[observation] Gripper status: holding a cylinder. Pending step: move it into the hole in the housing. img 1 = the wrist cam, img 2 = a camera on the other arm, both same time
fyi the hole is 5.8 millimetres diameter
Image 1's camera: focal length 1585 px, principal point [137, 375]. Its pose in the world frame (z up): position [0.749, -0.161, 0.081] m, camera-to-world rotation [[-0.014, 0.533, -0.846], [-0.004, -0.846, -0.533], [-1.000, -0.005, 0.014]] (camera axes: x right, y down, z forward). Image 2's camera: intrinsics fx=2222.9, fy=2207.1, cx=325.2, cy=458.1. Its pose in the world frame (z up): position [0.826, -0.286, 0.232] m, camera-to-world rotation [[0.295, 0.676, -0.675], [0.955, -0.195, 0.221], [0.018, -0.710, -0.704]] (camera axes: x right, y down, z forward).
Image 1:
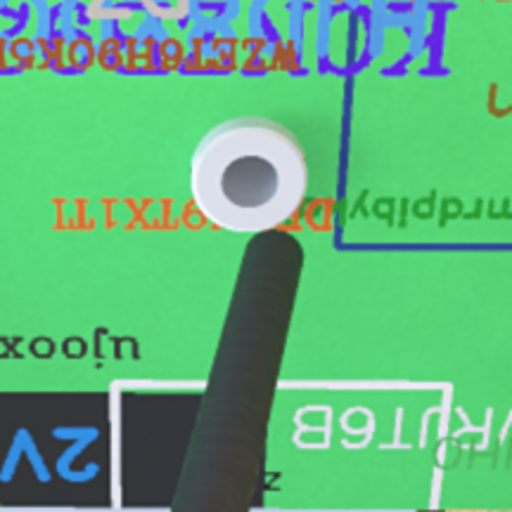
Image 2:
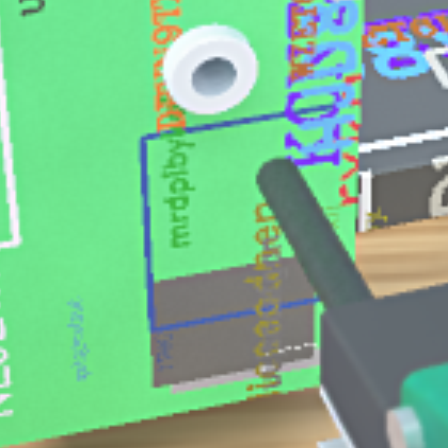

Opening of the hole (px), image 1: [249, 182]
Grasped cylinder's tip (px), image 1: [274, 255]
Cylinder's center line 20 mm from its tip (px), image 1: [243, 378]
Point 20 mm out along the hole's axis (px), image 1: [260, 277]
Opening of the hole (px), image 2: [213, 77]
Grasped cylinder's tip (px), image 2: [277, 177]
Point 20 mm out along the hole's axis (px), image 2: [258, 171]
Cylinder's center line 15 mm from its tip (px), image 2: [311, 236]
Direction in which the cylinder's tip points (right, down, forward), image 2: [-0.27, -0.55, 0.79]
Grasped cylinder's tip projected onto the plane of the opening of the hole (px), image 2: [232, 82]
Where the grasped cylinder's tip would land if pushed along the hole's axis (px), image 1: [262, 160]

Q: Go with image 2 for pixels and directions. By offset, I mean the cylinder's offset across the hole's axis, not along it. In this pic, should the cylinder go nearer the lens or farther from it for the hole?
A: Nearer

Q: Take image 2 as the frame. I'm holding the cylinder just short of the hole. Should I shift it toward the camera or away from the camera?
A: I should shift it toward the camera.

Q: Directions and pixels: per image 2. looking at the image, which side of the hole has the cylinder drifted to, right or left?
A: right

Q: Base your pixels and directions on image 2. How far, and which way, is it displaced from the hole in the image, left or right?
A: 2 mm right

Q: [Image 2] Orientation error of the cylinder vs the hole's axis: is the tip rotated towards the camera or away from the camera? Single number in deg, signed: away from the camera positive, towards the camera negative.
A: 10

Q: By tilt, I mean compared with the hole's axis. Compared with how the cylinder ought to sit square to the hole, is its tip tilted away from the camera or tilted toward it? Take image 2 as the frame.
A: Away from the camera

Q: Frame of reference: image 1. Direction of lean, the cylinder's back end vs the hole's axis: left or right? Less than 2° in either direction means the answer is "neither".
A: Left

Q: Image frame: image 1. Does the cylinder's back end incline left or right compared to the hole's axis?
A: Left

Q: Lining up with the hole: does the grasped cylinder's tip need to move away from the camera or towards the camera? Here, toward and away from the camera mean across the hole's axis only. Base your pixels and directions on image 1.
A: Away

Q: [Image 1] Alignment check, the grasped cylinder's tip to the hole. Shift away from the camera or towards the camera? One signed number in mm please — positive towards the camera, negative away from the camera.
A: -2
